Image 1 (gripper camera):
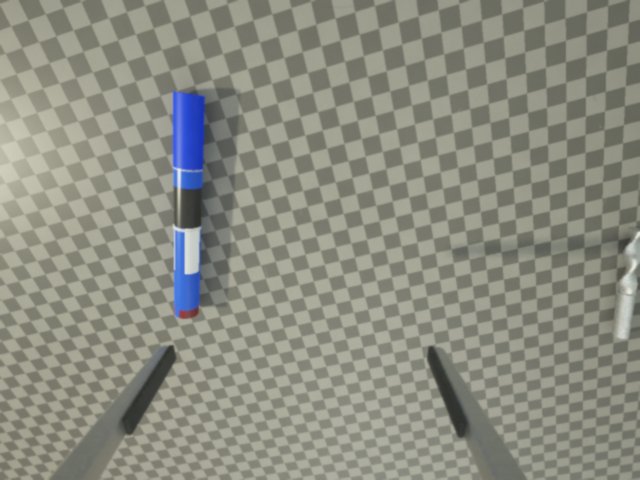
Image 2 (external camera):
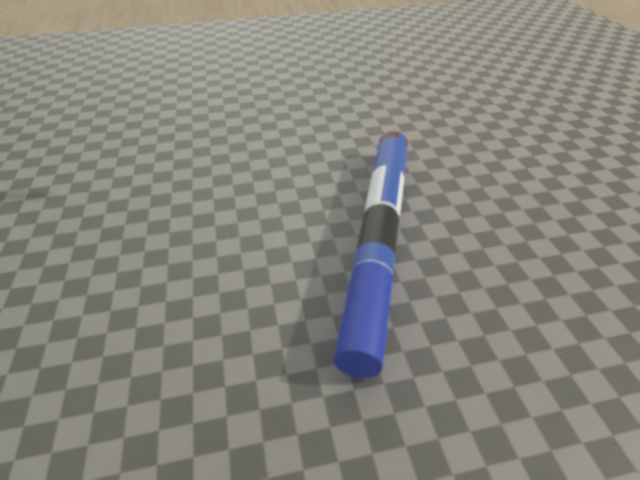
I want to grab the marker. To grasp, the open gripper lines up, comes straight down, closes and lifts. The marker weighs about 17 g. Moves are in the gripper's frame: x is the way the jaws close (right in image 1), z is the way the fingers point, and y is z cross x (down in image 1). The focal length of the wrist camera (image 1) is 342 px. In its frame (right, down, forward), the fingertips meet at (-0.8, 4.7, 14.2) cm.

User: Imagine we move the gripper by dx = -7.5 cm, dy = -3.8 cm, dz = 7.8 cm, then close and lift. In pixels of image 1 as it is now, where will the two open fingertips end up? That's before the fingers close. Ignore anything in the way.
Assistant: (94, 211) and (270, 211)

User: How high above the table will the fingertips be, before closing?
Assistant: 1.5 cm

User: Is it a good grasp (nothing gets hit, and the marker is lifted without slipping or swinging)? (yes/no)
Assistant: no
